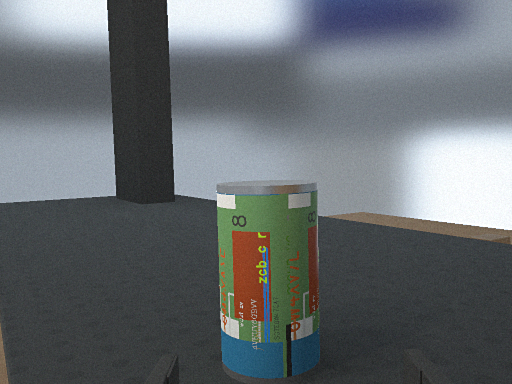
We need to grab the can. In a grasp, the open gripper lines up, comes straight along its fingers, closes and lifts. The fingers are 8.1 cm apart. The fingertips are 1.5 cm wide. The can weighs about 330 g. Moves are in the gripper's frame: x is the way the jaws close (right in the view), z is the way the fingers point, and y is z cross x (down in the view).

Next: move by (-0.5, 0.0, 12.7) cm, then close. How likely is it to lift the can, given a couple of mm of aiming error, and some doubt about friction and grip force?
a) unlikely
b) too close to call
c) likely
b
